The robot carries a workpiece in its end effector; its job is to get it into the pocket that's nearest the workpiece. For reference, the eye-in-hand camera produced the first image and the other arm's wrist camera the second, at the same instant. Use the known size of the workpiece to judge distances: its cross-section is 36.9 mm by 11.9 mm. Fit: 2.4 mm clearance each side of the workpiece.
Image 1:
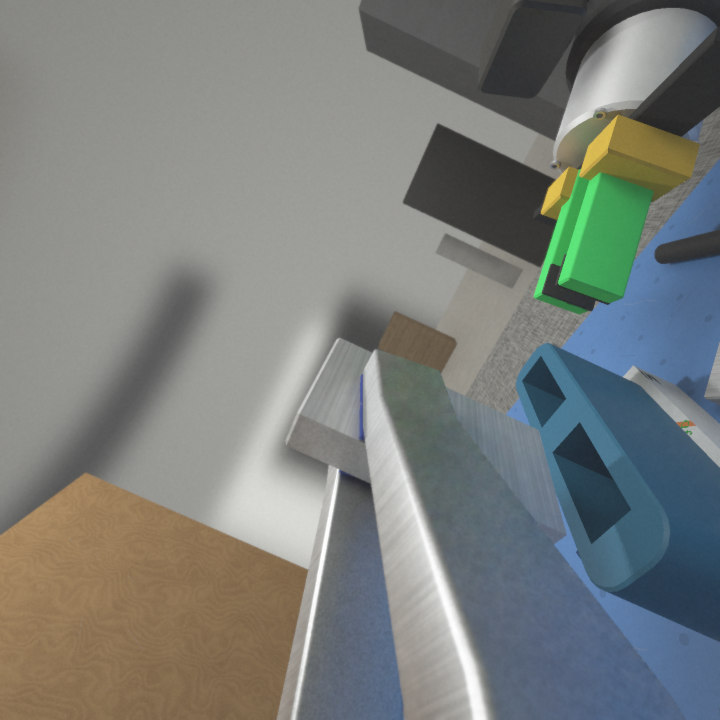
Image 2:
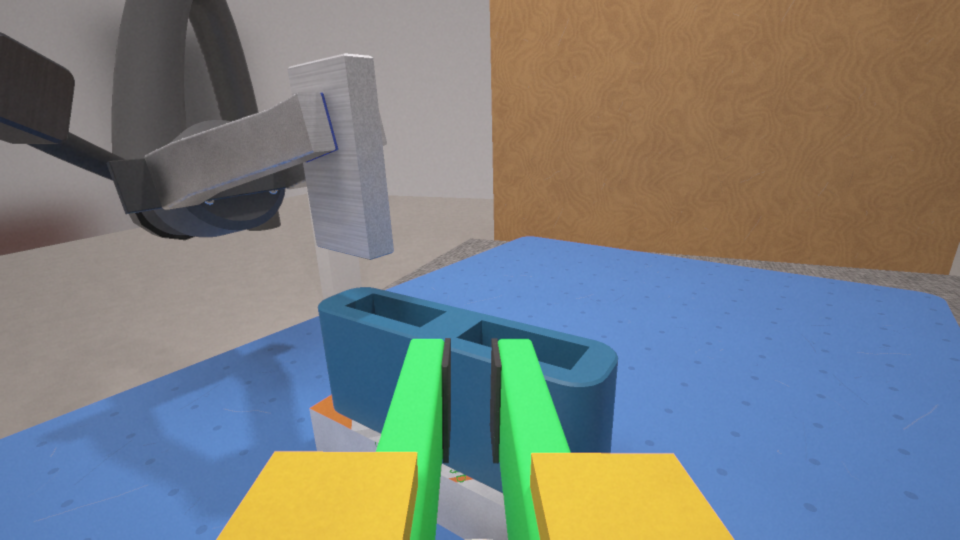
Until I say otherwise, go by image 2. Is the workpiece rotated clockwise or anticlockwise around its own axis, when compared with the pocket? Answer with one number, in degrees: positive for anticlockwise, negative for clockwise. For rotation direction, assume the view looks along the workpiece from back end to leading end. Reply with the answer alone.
-6.3
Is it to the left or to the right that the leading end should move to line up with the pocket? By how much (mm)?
13.4 mm right
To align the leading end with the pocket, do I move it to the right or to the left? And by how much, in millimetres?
13.4 mm right
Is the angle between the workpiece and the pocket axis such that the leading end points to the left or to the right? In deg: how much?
0.7 degrees right
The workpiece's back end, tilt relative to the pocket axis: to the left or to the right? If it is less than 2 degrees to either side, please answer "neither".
neither
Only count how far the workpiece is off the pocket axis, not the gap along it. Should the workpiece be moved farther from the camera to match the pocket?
No
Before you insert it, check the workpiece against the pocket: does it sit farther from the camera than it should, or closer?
Farther
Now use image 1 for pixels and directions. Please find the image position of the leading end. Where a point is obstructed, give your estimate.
(539, 487)
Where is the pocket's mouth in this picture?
(584, 476)
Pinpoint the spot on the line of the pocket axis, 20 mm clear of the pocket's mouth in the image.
(530, 451)
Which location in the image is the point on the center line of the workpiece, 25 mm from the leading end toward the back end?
(461, 452)
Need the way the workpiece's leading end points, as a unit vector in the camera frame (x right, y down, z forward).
[0.91, 0.42, 0.04]
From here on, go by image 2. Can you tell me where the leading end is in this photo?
(354, 250)
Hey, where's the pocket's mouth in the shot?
(394, 308)
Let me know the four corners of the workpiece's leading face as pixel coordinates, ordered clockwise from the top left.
(319, 247), (340, 241), (391, 253), (370, 260)
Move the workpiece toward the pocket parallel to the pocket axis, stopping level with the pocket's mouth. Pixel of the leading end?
(360, 300)
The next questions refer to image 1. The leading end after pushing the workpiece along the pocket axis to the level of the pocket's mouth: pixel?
(610, 519)
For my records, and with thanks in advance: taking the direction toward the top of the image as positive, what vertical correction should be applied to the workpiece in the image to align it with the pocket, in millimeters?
+9.0 mm
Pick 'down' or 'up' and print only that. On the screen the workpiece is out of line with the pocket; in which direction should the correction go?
up
